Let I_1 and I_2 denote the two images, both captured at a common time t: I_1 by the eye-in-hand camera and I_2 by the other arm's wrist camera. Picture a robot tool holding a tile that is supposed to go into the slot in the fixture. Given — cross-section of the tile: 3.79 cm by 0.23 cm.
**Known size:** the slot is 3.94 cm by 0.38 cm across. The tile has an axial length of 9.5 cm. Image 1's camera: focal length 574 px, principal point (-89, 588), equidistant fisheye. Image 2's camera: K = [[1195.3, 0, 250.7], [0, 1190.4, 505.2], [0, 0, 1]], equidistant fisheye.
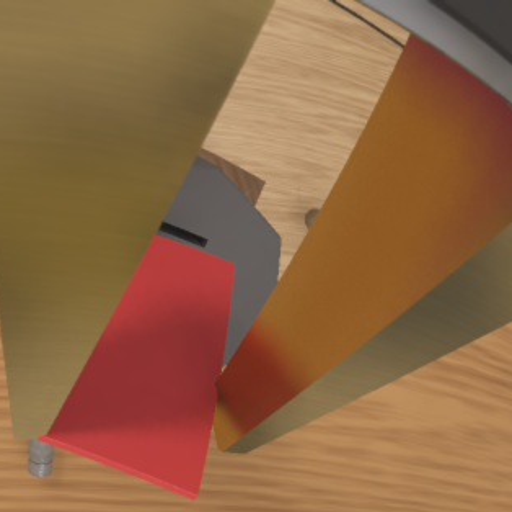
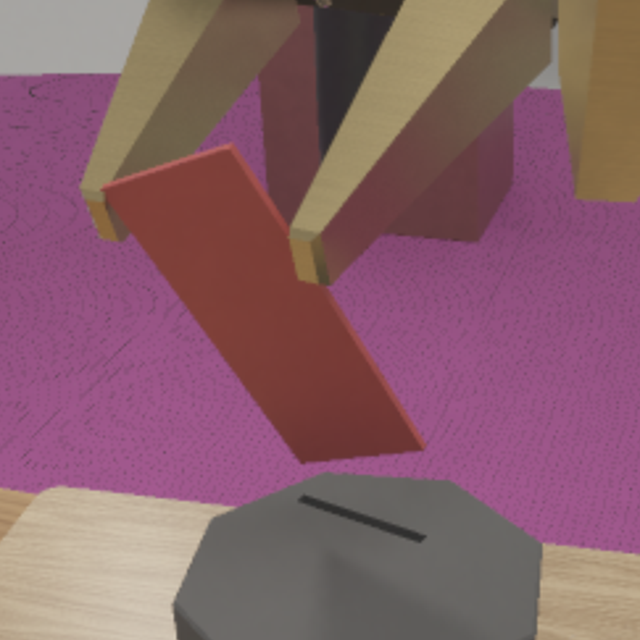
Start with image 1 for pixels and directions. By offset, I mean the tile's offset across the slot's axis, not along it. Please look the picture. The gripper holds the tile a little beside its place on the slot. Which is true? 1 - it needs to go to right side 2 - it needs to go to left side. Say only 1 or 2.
2
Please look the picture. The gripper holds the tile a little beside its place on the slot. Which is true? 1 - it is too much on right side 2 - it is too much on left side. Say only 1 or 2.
1
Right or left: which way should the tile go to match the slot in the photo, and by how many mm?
Left, 1 mm
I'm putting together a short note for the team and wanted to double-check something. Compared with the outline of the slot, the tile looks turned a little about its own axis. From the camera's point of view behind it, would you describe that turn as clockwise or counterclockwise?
Counterclockwise
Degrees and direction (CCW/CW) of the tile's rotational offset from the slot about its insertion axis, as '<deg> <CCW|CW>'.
10 CCW
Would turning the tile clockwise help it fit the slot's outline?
Yes.
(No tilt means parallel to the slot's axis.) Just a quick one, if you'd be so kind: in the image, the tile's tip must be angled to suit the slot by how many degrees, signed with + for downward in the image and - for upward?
+17°
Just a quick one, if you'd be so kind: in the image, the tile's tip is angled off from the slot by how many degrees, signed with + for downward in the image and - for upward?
-17°
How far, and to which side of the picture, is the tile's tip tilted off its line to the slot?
20° to the right
